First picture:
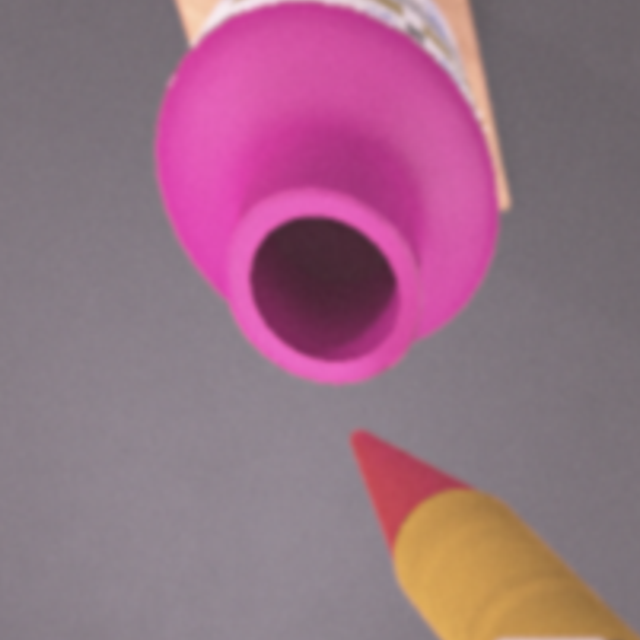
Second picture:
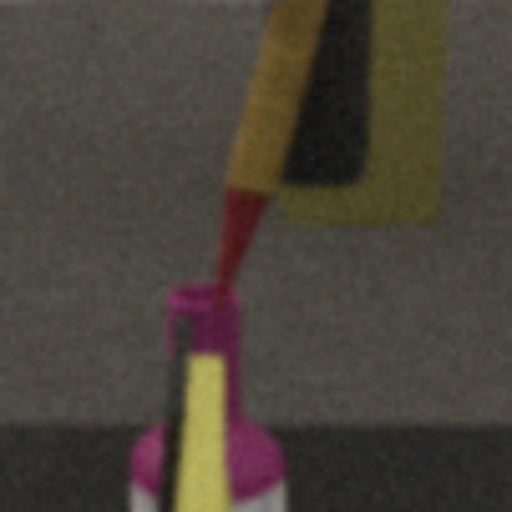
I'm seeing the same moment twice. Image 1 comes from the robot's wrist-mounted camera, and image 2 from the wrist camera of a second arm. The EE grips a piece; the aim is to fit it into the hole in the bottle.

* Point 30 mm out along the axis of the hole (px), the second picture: [199, 143]
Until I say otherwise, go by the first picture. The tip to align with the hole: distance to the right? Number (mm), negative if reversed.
-3.0
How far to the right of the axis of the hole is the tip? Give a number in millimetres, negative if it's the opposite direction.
3.0
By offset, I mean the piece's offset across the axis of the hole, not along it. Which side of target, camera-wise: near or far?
Far.
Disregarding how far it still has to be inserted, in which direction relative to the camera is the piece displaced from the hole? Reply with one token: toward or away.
away
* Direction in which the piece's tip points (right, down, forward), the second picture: [-0.25, 0.95, 0.19]
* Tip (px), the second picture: [216, 308]
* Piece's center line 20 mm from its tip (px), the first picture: [441, 531]
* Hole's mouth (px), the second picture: [202, 293]
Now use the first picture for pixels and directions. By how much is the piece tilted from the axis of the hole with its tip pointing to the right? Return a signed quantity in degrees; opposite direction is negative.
-16
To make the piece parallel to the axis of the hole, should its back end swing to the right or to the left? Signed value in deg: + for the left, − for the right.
16
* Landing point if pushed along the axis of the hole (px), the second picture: [216, 310]
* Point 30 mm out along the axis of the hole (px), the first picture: [314, 428]
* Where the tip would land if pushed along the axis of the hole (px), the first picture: [360, 438]
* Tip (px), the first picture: [360, 440]
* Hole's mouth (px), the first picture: [326, 291]
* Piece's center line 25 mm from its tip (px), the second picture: [251, 182]
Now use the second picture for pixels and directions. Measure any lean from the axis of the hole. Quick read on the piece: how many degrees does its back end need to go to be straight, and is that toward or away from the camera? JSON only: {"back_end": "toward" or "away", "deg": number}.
{"back_end": "toward", "deg": 3}
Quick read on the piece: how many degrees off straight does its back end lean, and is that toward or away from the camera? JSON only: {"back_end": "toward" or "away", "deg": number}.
{"back_end": "away", "deg": 3}
